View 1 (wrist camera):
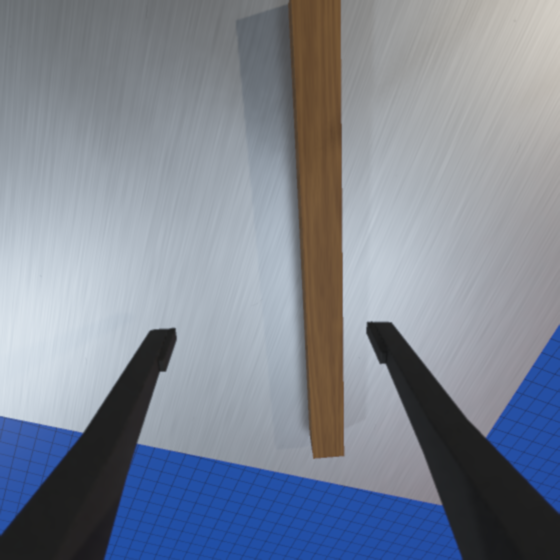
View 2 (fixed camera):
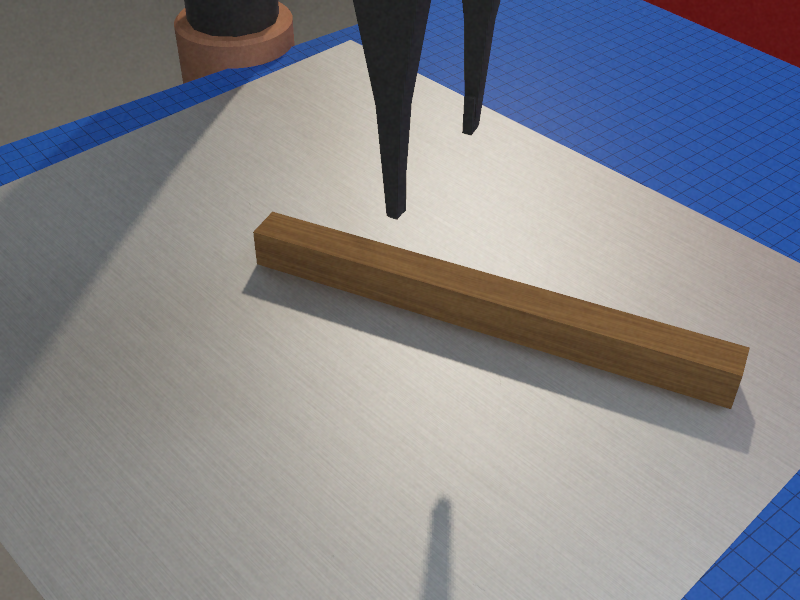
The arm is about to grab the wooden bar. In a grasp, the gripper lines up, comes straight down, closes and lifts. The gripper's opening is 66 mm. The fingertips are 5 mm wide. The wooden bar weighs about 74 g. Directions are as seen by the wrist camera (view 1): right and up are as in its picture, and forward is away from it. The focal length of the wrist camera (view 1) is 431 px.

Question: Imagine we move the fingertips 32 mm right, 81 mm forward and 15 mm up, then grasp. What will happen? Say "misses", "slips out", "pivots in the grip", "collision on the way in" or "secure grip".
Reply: misses
